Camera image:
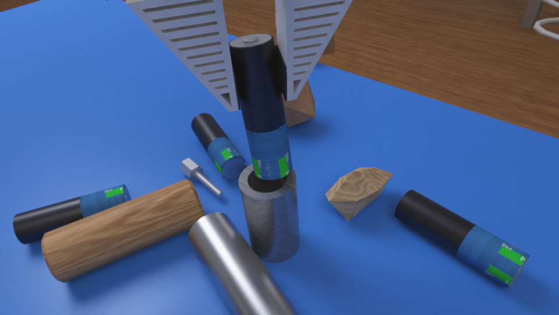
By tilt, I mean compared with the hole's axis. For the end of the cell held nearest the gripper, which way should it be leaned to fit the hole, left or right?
right
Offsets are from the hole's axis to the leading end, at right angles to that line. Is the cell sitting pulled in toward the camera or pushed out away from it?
Pushed out away from the camera, 4.0 mm.
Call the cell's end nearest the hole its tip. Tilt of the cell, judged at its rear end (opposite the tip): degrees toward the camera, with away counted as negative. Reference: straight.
-8°
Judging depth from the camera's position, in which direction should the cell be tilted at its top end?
Toward the camera's position
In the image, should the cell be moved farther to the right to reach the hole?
No
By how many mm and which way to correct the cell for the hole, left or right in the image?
4.0 mm left
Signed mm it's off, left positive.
-4.0 mm
